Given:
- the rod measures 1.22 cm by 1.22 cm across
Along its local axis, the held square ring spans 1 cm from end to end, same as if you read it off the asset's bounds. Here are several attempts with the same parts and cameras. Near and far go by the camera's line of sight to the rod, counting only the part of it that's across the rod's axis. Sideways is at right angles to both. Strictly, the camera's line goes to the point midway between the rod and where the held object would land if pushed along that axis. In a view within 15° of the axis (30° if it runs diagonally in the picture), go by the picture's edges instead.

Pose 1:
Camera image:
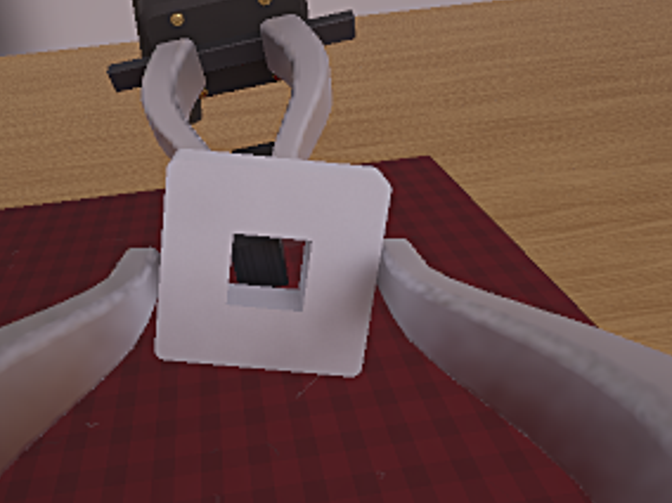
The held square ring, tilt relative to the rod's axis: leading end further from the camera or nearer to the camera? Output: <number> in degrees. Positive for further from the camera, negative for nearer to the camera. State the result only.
0

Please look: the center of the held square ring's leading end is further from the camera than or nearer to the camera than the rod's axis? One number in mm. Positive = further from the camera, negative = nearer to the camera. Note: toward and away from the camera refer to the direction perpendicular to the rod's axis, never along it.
-5.2

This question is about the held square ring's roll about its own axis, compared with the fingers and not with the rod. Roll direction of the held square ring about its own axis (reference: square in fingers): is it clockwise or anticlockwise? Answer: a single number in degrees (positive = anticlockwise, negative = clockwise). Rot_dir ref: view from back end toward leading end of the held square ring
-8

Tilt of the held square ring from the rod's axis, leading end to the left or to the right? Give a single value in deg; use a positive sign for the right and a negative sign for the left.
0

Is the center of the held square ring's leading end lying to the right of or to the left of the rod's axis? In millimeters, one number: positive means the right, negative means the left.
2.0

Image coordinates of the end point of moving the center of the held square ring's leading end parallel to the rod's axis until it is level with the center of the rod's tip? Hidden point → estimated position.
[267, 246]

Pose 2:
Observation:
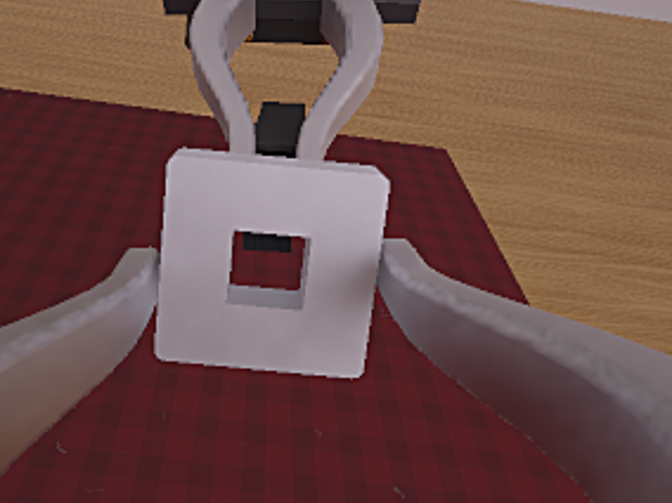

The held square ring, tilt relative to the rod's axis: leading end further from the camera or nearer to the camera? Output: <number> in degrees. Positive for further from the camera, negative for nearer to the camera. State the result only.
9

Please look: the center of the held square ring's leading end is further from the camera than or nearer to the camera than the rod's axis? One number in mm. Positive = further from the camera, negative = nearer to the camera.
1.2

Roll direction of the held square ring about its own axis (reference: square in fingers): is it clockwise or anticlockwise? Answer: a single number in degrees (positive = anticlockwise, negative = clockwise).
-8

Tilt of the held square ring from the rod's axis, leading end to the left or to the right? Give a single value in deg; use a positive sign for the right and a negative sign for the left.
-3

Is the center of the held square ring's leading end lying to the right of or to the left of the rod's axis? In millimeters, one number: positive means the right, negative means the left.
1.0

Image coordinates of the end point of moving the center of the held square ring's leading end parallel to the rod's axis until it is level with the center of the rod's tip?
[270, 234]

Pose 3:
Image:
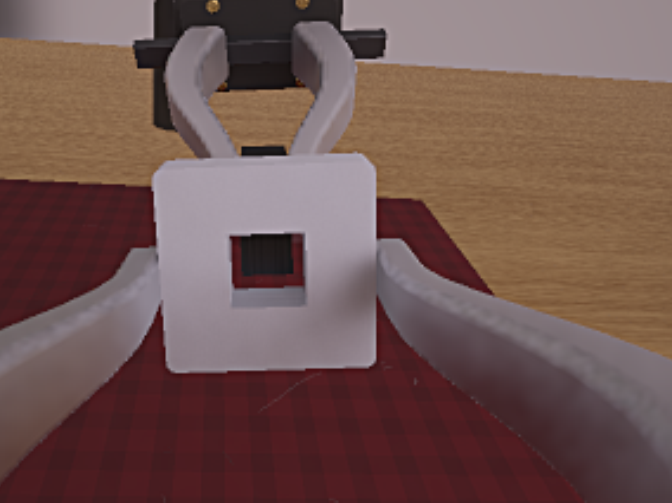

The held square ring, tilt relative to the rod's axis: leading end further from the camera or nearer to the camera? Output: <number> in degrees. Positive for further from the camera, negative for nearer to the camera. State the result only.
0

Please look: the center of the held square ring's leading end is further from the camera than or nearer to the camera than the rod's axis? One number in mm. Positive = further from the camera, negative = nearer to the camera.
0.0

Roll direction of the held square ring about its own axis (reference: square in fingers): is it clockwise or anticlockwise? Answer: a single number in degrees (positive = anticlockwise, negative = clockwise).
0

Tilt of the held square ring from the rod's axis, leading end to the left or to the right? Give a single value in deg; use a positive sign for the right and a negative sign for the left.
0

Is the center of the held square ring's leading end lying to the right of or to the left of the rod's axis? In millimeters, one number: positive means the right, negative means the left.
0.0

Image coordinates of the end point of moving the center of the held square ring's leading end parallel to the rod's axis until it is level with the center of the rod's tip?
[266, 250]

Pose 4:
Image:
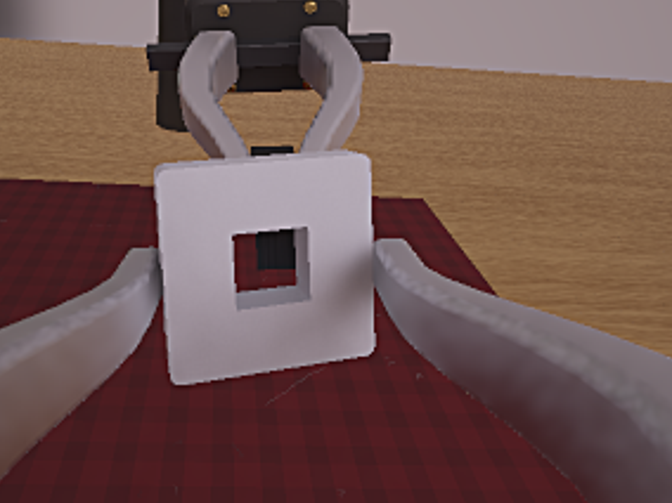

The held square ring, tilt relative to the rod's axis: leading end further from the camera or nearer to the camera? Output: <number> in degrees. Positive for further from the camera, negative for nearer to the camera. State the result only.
3

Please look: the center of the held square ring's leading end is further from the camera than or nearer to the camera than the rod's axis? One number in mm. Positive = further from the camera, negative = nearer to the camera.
-1.4

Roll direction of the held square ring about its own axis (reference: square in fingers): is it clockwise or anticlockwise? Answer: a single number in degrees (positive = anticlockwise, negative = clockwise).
0

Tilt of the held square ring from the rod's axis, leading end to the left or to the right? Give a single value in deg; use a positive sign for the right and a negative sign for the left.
-14

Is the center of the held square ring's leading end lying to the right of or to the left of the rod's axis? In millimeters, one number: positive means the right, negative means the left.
-4.8

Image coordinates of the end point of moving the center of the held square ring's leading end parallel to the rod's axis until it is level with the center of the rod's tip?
[260, 241]

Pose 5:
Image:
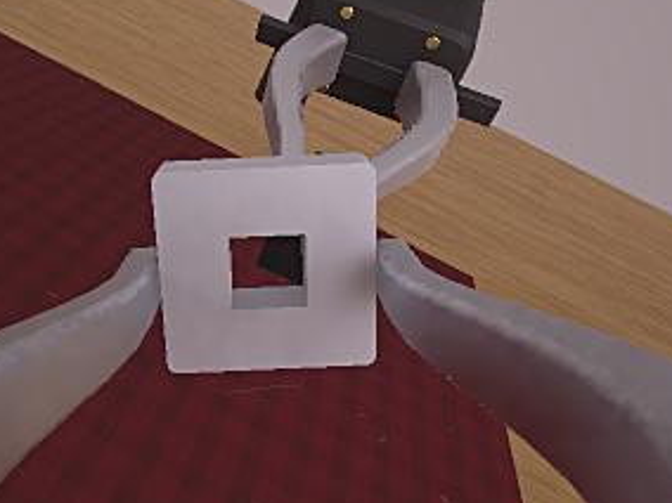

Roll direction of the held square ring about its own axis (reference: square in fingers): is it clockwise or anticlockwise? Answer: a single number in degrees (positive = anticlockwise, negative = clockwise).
0

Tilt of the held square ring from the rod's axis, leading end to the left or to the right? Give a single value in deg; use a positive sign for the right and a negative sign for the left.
-14

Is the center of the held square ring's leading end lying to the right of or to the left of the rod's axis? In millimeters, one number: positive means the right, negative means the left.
-4.1

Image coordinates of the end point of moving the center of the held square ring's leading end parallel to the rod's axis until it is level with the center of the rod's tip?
[272, 244]
